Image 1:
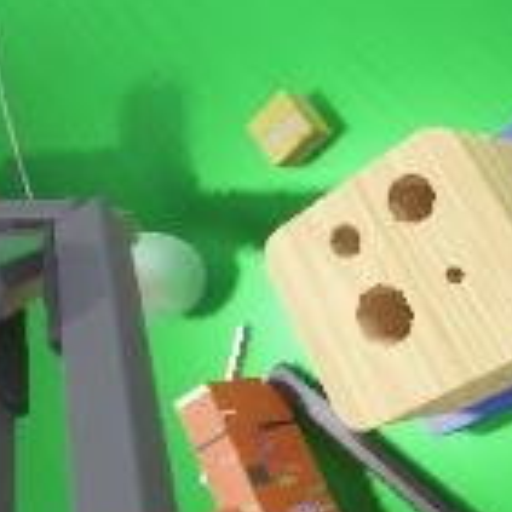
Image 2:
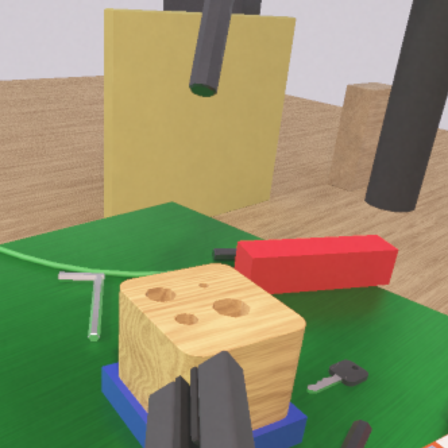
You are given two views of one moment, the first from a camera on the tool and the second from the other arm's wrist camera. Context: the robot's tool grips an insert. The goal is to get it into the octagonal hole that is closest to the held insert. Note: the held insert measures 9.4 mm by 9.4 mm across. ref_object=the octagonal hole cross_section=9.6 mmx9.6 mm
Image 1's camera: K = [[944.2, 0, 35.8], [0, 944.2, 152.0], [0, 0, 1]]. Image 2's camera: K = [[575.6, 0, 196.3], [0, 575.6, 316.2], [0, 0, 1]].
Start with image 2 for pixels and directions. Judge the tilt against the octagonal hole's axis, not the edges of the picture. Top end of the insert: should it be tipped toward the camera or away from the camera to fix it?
toward
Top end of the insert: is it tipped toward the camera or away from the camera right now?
away
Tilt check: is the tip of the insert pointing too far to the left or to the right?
left
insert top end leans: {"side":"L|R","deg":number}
{"side":"R","deg":5.7}
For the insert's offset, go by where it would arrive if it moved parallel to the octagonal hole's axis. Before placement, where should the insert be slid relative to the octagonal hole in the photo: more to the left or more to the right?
It should be slid more to the right.
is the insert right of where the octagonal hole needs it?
no
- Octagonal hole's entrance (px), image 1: (344,241)
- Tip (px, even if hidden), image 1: (120,229)
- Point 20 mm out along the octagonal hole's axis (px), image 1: (303,240)
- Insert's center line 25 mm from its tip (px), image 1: (90,242)
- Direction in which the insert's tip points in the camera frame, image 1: [0.32, -0.03, 0.95]
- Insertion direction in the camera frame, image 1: [0.77, 0.08, 0.64]
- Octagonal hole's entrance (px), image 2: (186,318)
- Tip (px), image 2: (202,91)
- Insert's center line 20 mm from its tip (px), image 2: (212,36)
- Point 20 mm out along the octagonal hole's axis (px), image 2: (190,275)
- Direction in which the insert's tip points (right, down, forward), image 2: [-0.18, 0.98, -0.03]
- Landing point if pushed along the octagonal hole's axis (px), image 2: (184,316)
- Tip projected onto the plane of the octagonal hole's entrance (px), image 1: (347,237)
